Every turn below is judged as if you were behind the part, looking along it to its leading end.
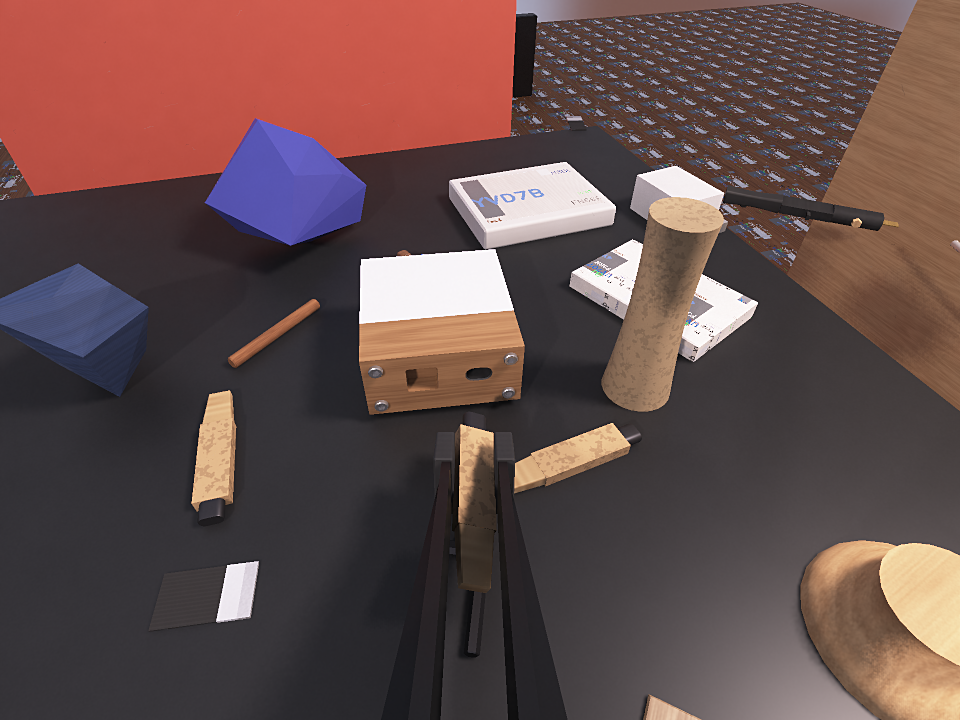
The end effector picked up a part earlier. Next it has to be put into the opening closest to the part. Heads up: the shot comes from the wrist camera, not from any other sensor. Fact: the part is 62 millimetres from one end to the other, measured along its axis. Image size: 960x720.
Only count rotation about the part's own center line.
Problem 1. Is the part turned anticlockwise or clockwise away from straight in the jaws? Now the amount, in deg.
clockwise, 22°

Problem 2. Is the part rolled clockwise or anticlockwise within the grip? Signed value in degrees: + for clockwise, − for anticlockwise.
+22
